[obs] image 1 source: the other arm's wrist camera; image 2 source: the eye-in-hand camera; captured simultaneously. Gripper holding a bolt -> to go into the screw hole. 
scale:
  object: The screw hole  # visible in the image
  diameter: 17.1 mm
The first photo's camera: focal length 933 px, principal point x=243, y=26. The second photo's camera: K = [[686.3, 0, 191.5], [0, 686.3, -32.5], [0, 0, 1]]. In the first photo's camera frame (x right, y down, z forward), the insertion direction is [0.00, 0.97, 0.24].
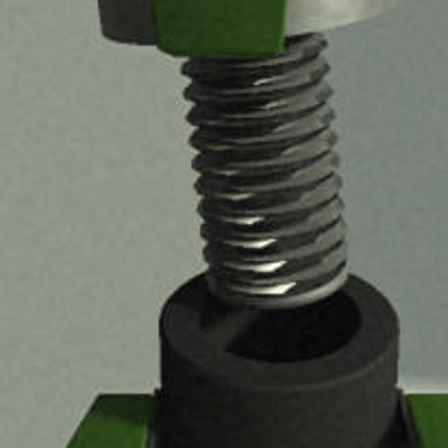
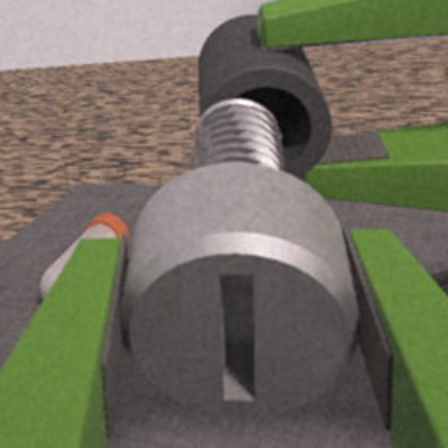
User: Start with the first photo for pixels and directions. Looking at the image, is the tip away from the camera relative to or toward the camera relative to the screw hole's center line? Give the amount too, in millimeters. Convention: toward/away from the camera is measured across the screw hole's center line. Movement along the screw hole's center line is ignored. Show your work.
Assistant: The first photo: tip at x=278, y=278, screw hole at x=278, y=314
The second photo: tip at x=237, y=133, screw hole at x=265, y=129
Let g be the gap along the axis, d the offset away from the first photo's camera, and s the offset to the right in the first photo
s ≈ 0.0 mm
In the first photo it looks 3.7 mm out along the axis: 0.85 g + 0.52 d = 3.7
In the second photo it looks -5.3 mm across the axis (right is positive): -0.99 d + 0.16 s = -5.3
Solving: g = 1.1 mm, d = 5.4 mm
=> Away, 5.4 mm
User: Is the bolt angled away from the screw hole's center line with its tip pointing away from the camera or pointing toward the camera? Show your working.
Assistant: If it were straight, the bolt would be seen about 61° from end-on
It's seen about 65° from end-on
Its rear end leans 65 - 61 = 4° away from the camera, so its tip points toward the camera
=> Toward
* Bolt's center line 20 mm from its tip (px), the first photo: x=258, y=100
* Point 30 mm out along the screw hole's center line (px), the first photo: x=281, y=33
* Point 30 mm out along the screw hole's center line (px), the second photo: x=287, y=225
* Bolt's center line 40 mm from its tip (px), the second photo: x=237, y=310
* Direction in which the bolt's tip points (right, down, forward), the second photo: [0.06, -0.35, 0.94]
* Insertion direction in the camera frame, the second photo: [0.00, -0.23, 0.97]
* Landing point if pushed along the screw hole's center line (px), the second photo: x=237, y=131
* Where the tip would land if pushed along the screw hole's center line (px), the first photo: x=278, y=287
